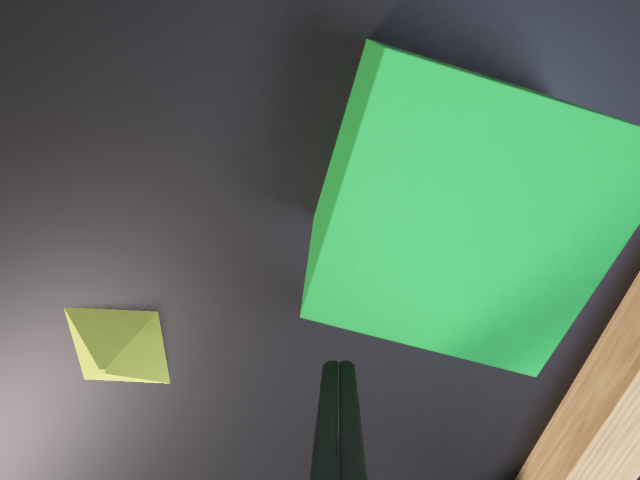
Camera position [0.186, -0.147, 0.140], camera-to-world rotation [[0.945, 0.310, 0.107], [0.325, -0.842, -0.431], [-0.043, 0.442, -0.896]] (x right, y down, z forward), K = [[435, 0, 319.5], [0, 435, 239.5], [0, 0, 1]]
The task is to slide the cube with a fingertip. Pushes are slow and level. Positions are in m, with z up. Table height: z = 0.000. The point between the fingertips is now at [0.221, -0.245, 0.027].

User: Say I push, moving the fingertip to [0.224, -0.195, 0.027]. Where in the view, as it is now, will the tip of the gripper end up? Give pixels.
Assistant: [408, 247]

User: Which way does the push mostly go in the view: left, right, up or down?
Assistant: up

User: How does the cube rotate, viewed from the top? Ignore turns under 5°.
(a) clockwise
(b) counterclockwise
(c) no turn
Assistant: c
